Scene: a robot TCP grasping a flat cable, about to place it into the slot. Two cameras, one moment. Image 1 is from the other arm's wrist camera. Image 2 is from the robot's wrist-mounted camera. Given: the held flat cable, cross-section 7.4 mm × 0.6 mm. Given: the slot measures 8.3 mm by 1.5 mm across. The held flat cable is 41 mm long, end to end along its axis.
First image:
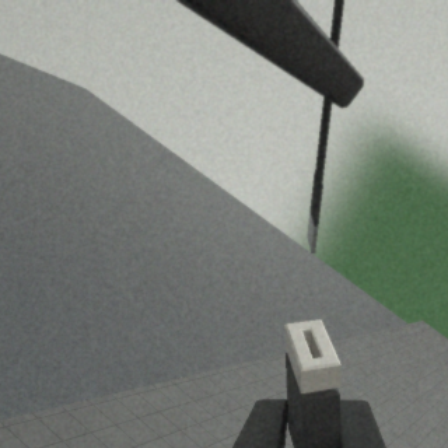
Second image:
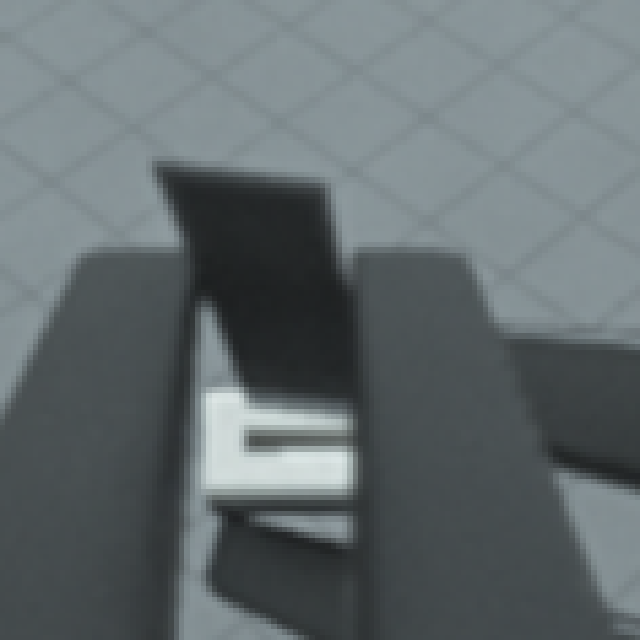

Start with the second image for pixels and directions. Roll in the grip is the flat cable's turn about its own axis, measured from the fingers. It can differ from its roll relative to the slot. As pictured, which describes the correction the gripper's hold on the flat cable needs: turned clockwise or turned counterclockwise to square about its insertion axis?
It needs to be turned counterclockwise.
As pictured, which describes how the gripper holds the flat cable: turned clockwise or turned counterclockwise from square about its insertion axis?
It's held turned clockwise from square.
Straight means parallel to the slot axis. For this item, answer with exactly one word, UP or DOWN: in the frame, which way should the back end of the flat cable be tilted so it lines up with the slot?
DOWN
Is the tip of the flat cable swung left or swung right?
It's swung right.
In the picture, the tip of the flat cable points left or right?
right
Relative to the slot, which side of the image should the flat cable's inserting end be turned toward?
Left
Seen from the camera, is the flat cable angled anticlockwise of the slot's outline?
No
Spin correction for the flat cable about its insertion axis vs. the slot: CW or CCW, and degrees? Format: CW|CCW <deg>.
CCW 8
